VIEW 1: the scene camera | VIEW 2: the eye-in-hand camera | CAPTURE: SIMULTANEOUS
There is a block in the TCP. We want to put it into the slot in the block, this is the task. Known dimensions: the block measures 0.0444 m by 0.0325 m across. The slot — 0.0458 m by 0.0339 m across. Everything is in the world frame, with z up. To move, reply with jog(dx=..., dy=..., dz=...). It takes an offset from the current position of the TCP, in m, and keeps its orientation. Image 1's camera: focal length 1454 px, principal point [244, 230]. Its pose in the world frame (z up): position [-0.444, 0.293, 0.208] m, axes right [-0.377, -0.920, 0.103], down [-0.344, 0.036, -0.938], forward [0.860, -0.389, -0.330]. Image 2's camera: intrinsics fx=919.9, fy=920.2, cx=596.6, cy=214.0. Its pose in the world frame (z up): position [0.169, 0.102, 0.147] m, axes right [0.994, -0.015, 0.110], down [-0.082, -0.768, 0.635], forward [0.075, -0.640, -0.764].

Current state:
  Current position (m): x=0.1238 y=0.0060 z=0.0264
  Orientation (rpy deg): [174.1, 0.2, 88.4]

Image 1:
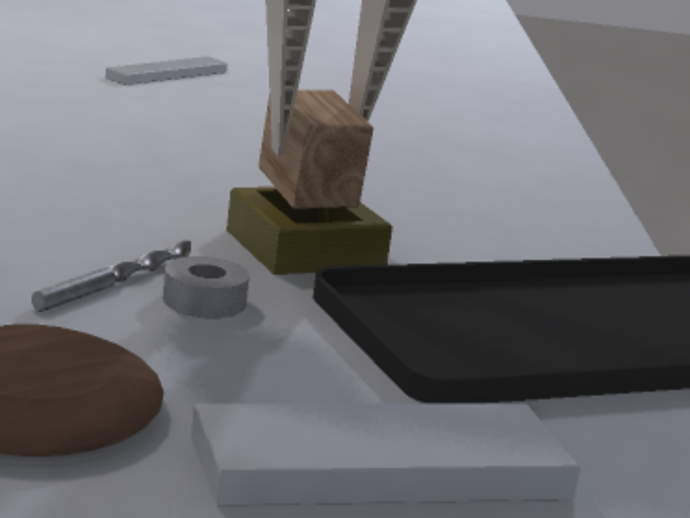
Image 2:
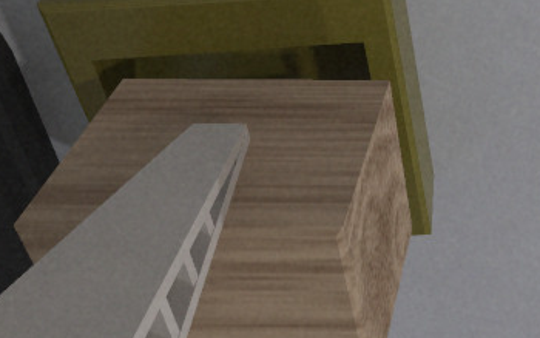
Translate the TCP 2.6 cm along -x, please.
jog(dx=-0.0260, dy=0.0000, dz=0.0000)
